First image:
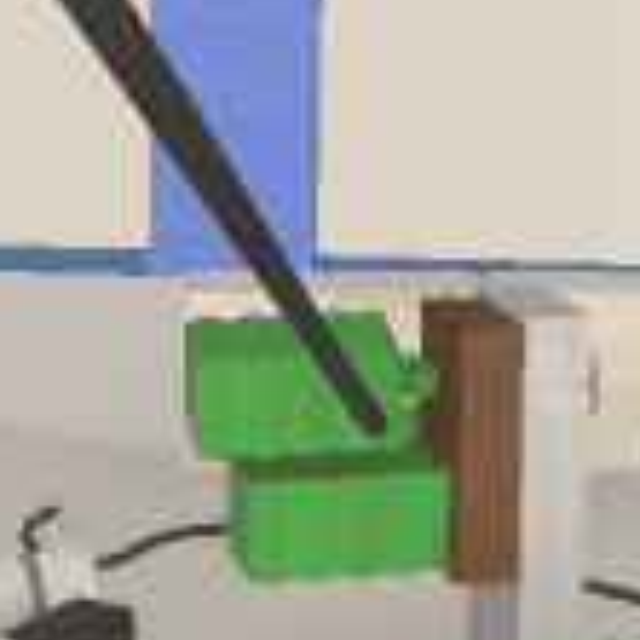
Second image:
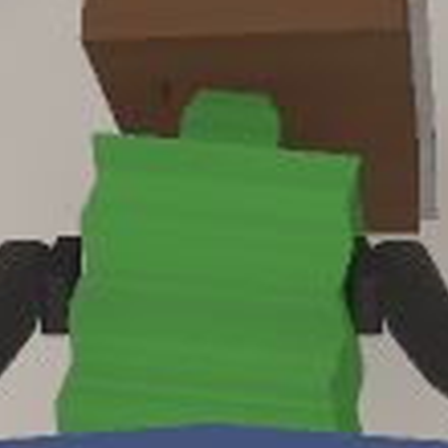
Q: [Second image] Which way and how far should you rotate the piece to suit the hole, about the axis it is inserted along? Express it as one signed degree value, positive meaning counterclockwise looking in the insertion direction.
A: +8°
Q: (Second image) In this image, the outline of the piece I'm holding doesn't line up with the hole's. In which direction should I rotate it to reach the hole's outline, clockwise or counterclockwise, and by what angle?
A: Counterclockwise, 8°.
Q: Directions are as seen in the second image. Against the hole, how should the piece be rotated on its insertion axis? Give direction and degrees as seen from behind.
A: Anticlockwise 8°
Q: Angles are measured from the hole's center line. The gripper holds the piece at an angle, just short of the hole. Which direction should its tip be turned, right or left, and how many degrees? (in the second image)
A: Left, 4 degrees
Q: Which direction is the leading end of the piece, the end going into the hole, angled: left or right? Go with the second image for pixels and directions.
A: right
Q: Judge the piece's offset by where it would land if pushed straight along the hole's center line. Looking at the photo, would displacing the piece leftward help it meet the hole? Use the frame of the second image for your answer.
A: Yes
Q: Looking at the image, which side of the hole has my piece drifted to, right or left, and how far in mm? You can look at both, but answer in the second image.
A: Right, 1.5 mm
